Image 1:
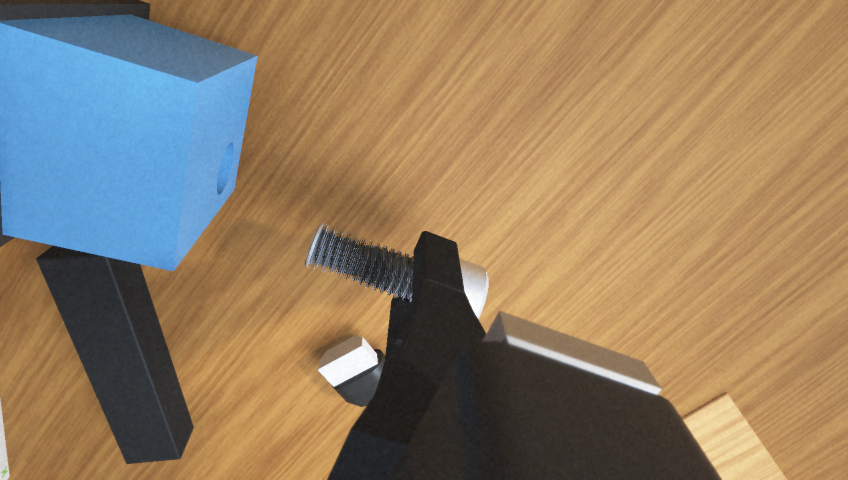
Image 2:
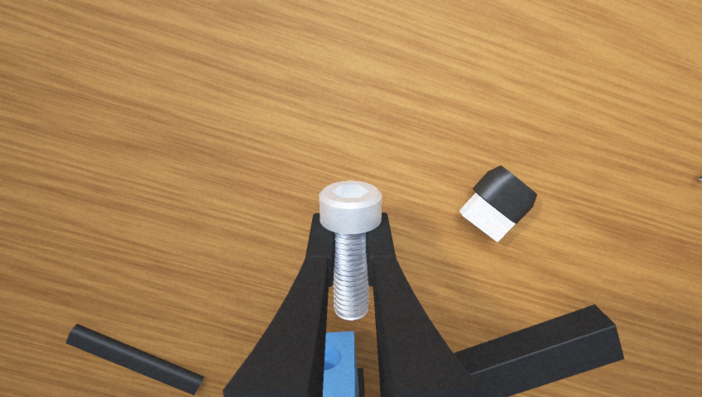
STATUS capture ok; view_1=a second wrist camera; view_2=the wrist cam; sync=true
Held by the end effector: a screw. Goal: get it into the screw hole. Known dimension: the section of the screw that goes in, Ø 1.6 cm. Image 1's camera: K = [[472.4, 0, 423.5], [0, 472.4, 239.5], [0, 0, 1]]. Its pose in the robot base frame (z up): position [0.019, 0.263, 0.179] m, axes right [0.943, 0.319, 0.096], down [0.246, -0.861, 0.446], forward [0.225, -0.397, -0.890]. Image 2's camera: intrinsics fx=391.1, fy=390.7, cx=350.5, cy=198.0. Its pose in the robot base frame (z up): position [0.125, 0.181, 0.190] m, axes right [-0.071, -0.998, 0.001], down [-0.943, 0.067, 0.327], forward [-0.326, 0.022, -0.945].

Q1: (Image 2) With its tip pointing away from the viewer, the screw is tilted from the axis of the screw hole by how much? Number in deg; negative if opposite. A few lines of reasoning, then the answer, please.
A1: If it were straight, the screw would be seen about 55° from end-on
It's seen about 49° from end-on
Its back end leans 55 - 49 = 6° toward the viewer, so its tip points away from the viewer
Answer: +6
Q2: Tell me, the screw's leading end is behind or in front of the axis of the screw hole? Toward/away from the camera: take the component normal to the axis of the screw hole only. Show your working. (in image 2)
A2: Image 2: tip at (351, 309), screw hole at (324, 357)
Image 1: tip at (312, 244), screw hole at (225, 168)
Let g be the gap along the axis, d the offset away from image 2's camera, and s the offset to the right in image 2
s ≈ 14.8 mm
In image 2 it looks 18.4 mm out along the axis: 0.76 g + 0.65 d - 0.03 s = 18.4
In image 1 it looks 30.7 mm out along the axis: 0.98 g + 0.17 d + 0.09 s = 30.7
Solving: g = 31.3 mm, d = -7.6 mm
Answer: In front
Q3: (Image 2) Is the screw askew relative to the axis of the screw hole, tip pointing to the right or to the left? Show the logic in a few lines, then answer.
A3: Tip at (351, 309)
50 mm back along its center line: (350, 210)
If it were straight, that would be at (342, 206)
The difference has a component of 7.0 px to the right
At about 2.46 px/mm, that's 7.0 / 2.46 = 2.8 mm
Its back end leans asin(2.8 / 50) = 3° that way, so its tip points to the left
Answer: Left
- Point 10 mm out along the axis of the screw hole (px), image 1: (258, 177)
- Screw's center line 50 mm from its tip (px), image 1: (452, 293)
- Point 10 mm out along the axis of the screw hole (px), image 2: (322, 341)
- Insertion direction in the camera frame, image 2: [0.07, 0.94, 0.33]
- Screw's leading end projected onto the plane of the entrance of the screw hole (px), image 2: (356, 364)
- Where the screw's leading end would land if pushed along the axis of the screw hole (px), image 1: (213, 219)
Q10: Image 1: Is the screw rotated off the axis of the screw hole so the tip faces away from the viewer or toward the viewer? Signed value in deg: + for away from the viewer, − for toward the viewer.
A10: +3
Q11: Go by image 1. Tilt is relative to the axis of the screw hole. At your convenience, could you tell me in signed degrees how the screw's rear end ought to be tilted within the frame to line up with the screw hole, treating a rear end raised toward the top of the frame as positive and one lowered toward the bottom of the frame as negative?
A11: +6°
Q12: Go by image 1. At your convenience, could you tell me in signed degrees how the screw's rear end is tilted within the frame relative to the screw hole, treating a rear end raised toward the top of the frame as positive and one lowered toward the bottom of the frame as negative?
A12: -6°
